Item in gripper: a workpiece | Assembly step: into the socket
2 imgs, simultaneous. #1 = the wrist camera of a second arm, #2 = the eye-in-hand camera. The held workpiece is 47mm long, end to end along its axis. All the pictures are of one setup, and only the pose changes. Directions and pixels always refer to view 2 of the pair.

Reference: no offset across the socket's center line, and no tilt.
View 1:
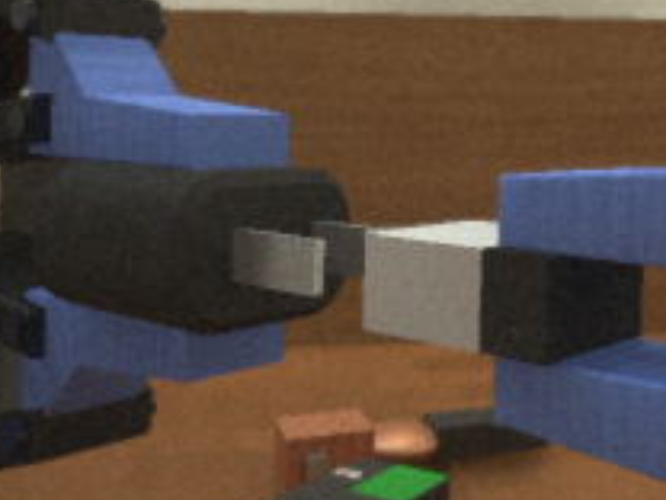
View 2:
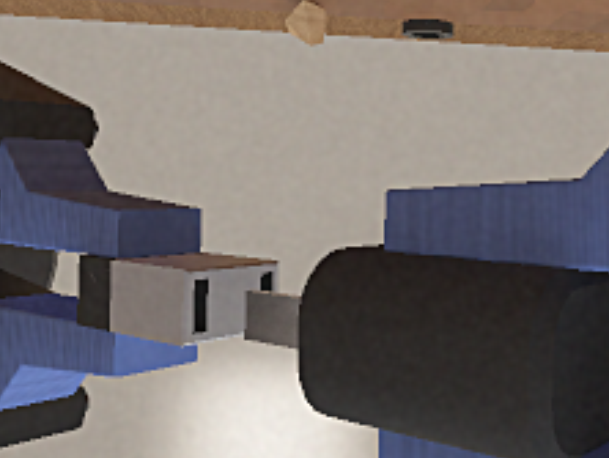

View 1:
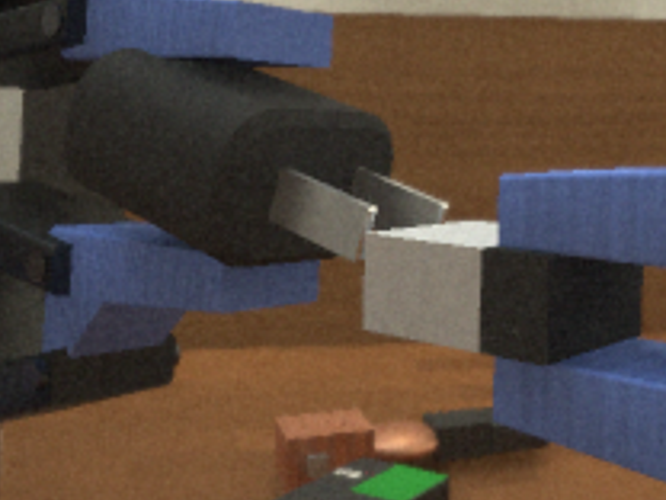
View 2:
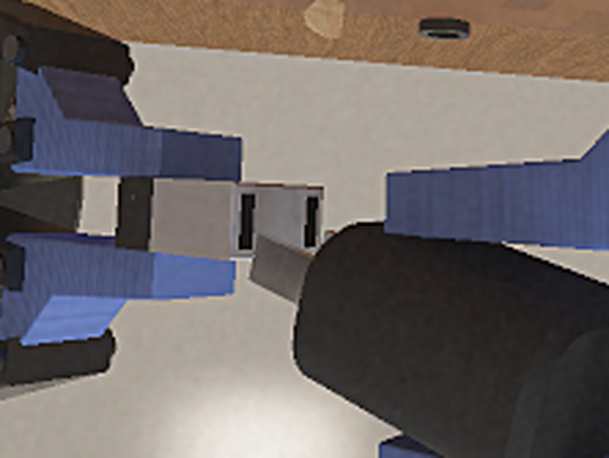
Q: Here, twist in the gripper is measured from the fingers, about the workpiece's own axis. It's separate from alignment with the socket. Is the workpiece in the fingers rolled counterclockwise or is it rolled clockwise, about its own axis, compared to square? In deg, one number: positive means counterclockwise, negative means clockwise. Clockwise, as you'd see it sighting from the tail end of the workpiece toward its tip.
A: 0
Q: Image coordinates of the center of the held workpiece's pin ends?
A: (289, 253)
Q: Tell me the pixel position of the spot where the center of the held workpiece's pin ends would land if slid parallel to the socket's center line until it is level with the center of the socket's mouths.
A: (278, 251)
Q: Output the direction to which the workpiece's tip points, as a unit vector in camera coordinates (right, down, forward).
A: [-0.75, -0.25, 0.61]

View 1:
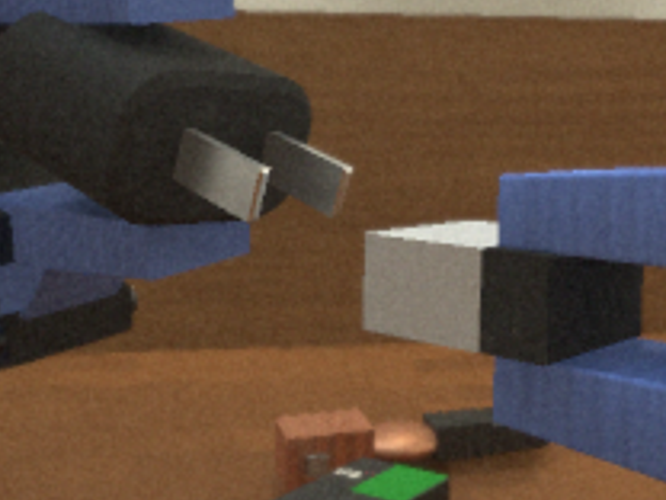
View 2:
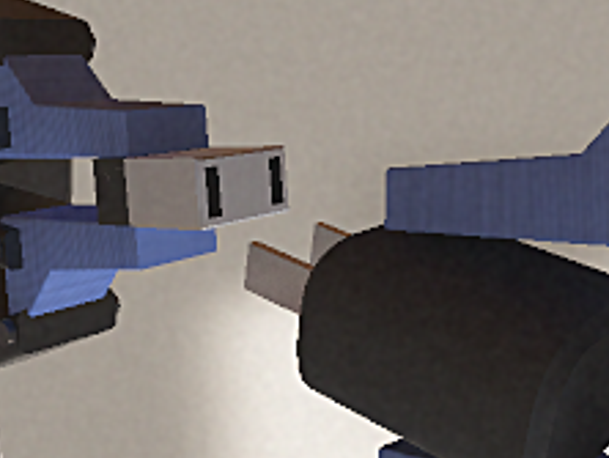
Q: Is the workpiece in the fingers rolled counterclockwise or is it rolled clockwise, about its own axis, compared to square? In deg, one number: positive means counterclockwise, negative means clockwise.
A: 9
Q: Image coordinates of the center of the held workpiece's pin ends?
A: (282, 253)
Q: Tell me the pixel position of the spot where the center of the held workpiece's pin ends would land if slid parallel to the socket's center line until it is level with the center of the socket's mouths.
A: (219, 248)
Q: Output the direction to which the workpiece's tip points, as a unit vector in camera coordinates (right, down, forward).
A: [-0.79, -0.26, 0.55]

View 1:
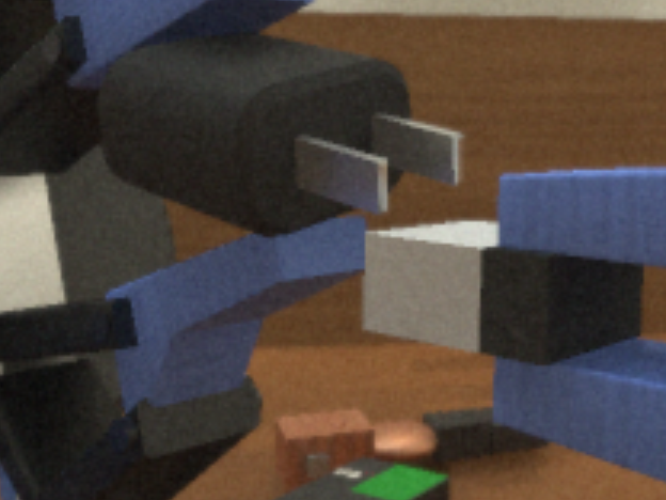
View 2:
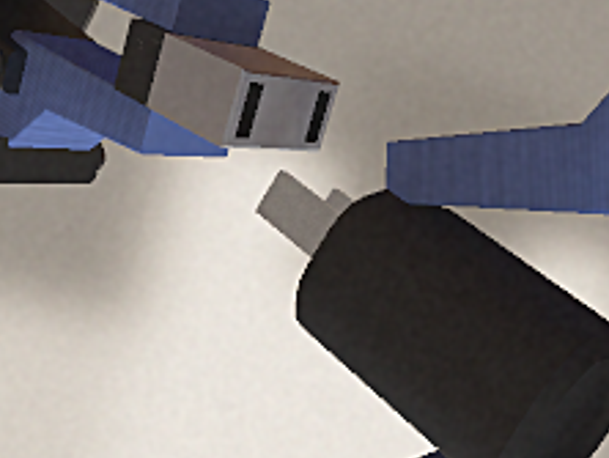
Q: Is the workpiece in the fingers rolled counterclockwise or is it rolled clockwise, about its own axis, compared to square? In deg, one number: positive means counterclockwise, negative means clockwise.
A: -12
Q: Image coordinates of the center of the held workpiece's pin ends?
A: (297, 198)
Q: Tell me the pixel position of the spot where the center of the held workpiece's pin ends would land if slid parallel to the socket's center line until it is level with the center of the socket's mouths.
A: (283, 190)
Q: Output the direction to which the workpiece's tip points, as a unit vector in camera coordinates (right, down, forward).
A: [-0.70, -0.48, 0.52]

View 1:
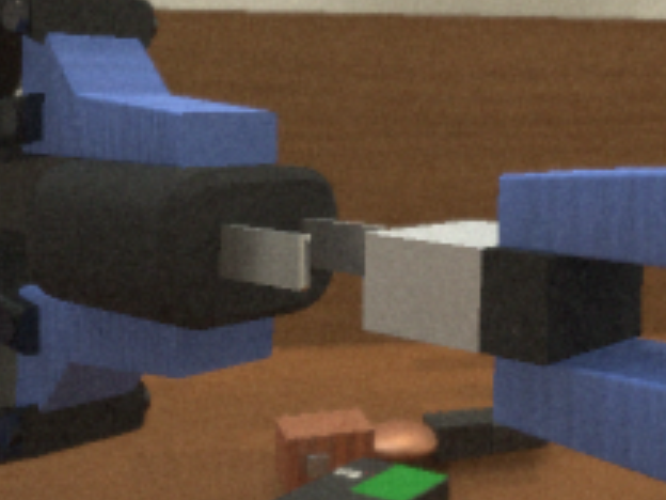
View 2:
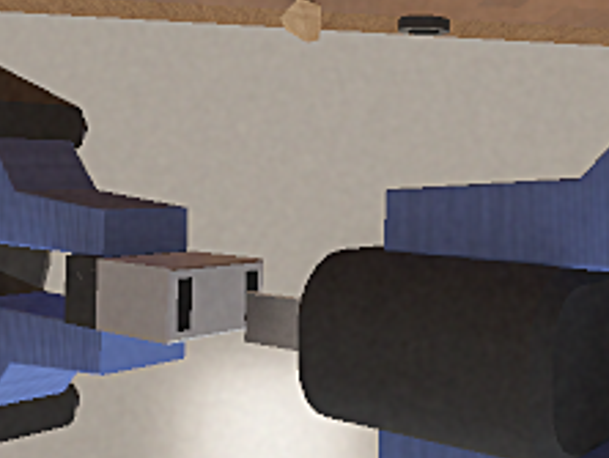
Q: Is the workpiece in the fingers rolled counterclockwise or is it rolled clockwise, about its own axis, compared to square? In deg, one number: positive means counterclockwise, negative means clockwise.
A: 0
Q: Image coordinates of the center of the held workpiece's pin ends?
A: (281, 310)
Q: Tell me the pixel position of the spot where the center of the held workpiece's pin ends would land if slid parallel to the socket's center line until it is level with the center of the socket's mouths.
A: (221, 301)
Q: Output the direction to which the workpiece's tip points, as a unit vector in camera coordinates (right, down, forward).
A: [-0.80, 0.00, 0.60]

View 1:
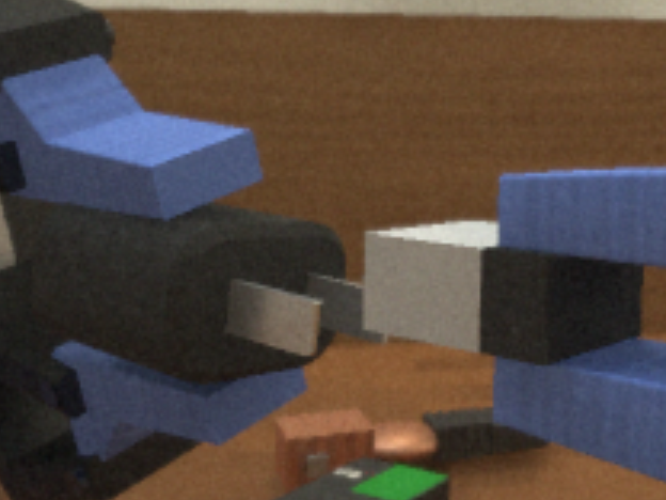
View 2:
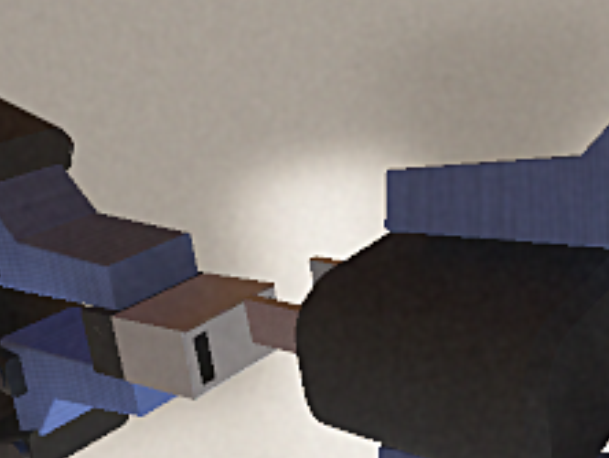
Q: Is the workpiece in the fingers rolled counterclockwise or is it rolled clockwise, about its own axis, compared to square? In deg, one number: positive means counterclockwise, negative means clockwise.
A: 20
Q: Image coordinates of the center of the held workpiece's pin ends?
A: (283, 297)
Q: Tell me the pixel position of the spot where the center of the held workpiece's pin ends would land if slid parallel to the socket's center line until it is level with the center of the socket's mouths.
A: (231, 288)
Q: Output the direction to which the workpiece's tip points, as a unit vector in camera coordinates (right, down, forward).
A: [-0.79, -0.06, 0.61]
